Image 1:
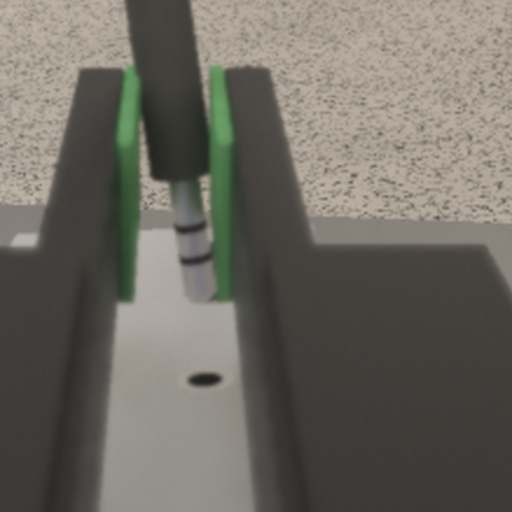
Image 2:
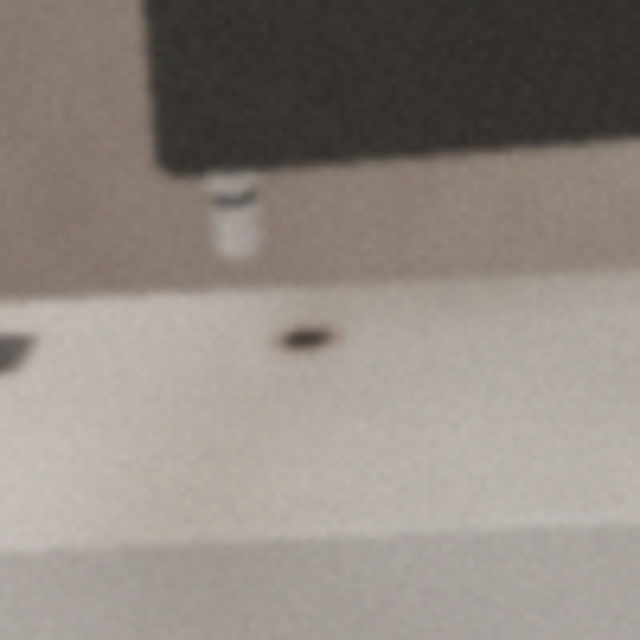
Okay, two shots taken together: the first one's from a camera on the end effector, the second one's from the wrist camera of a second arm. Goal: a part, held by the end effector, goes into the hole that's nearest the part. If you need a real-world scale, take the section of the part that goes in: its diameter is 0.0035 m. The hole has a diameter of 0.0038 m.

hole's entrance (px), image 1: (204, 380)
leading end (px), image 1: (201, 297)
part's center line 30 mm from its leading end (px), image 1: (161, 26)
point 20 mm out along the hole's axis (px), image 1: (191, 197)
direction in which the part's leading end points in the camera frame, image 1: [0.14, 0.98, 0.11]
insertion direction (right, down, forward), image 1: [0.07, 0.99, 0.12]
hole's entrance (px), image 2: (307, 339)
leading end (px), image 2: (239, 250)
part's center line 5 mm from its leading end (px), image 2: (232, 188)
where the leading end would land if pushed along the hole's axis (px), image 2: (248, 343)
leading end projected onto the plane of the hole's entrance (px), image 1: (205, 362)

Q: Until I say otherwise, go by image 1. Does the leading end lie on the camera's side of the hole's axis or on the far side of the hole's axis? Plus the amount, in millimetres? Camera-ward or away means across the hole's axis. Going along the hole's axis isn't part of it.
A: far side, 4.5 mm

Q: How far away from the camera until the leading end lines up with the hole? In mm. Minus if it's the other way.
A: -4.5

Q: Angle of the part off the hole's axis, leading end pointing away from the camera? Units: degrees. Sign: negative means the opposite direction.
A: -1

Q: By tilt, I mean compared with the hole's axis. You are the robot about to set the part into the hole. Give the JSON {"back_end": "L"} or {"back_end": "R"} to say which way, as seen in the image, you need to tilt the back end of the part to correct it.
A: {"back_end": "R"}
